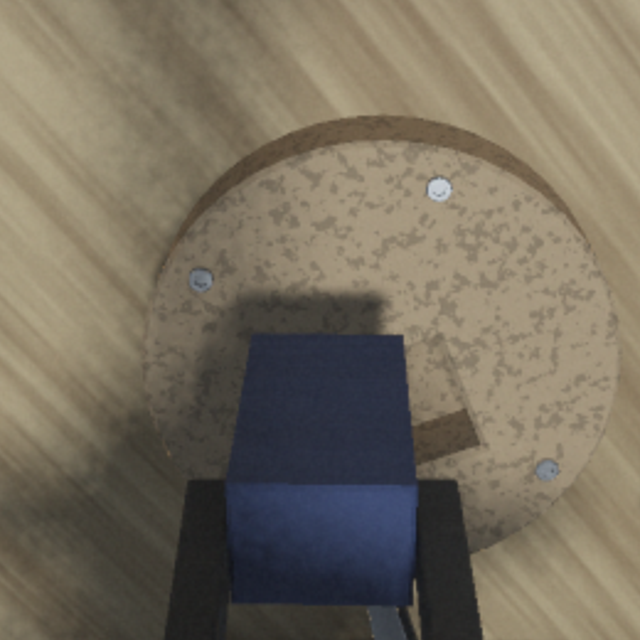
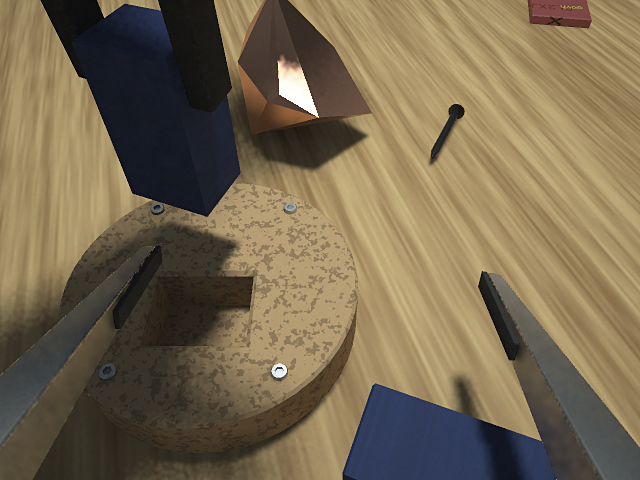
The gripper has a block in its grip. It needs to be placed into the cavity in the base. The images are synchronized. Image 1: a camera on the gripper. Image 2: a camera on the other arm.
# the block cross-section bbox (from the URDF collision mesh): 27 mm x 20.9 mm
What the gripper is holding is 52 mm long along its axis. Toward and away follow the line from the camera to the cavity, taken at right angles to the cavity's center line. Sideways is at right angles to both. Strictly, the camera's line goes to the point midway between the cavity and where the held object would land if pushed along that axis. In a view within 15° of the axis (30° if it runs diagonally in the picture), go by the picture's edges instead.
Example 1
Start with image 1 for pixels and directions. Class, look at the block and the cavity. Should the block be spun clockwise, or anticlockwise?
anticlockwise

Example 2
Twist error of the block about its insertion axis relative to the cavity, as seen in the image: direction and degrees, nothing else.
clockwise 22°

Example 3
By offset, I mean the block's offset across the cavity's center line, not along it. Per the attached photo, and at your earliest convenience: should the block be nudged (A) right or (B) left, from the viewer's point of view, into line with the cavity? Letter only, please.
A

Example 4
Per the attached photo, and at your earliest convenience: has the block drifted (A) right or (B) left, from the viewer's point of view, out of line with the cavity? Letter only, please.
B

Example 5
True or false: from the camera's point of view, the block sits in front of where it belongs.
True

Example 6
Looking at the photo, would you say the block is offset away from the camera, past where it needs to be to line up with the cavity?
No

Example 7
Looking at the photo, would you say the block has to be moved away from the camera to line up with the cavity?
Yes
